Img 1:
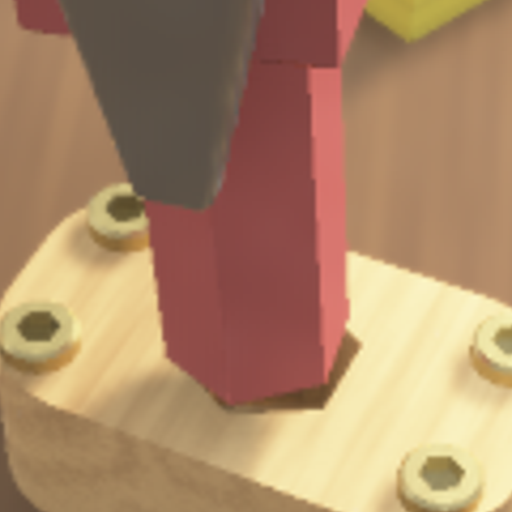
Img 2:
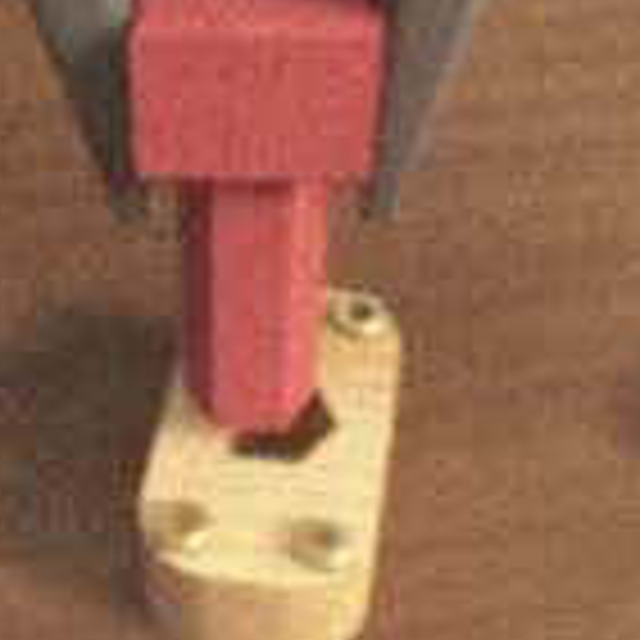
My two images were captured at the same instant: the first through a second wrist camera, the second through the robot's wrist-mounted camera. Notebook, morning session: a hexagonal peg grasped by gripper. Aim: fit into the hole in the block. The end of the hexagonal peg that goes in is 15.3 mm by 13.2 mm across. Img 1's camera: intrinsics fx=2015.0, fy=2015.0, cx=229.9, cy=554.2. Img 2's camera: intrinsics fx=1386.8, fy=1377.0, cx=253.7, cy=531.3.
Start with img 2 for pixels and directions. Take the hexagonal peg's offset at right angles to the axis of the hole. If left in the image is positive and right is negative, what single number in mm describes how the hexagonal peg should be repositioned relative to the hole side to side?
-3 mm

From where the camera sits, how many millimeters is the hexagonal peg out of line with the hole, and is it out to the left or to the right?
3 mm, to the left

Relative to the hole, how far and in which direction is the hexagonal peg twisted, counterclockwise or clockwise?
It's twisted 9° counterclockwise.

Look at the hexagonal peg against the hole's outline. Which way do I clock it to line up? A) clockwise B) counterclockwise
A

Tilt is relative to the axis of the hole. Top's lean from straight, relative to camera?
5° away from the camera.

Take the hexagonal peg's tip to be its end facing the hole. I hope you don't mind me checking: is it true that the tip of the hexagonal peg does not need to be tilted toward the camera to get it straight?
Yes

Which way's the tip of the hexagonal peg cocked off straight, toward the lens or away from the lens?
Toward
